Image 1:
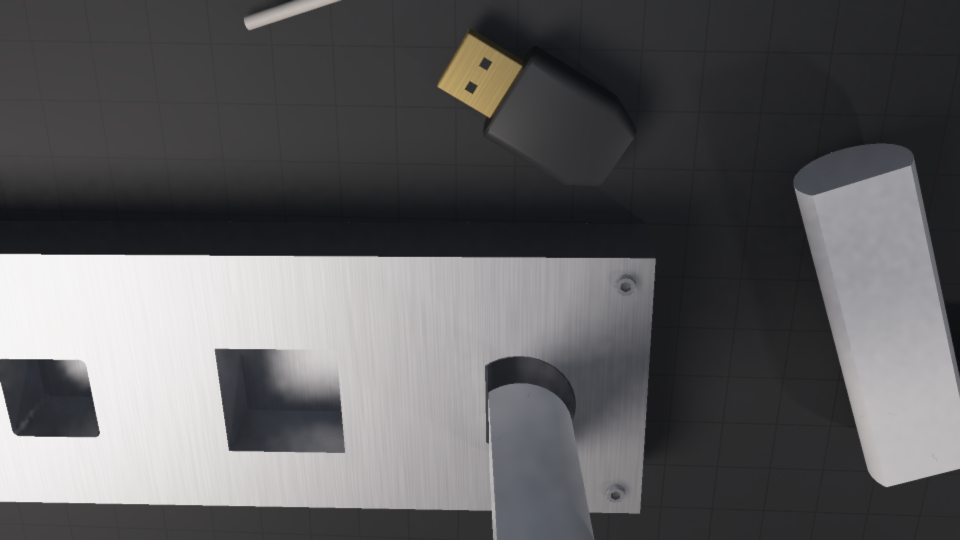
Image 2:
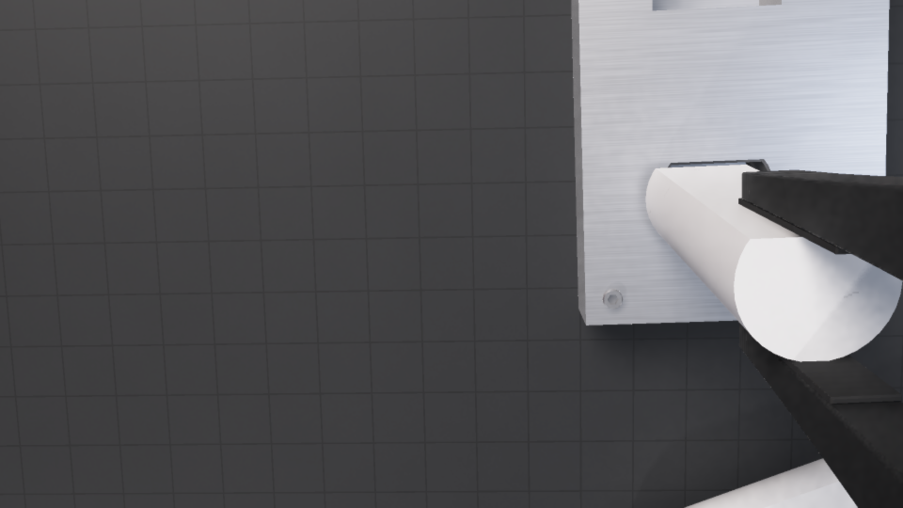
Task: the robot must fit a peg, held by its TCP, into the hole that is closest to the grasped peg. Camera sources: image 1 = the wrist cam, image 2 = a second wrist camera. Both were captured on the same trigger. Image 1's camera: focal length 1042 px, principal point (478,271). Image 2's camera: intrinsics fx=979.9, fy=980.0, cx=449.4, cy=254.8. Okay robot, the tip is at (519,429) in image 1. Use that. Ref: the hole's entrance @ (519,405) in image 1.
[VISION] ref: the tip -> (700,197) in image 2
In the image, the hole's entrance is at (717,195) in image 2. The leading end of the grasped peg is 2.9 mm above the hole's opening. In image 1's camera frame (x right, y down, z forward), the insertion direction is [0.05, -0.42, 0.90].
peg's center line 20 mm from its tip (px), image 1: (525,488)
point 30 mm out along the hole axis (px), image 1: (516,495)
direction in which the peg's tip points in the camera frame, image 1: [-0.02, -0.41, 0.91]
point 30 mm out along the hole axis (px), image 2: (757,210)
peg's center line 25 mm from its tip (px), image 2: (732,220)
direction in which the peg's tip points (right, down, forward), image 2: [0.03, -0.22, 0.98]
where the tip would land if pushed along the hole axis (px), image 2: (697,196)
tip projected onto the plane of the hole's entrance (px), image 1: (519,421)
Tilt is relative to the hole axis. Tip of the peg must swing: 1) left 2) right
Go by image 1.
2
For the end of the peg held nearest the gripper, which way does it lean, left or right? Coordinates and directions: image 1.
right
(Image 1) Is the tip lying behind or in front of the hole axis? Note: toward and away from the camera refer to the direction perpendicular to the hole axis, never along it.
behind
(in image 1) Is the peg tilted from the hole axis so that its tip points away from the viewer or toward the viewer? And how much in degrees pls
away, 0.7°
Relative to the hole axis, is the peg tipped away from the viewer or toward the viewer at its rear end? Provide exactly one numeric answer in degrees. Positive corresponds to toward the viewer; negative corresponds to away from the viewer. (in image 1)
0.7
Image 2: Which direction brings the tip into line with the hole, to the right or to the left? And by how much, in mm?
right, 4 mm
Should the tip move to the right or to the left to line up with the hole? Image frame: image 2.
right
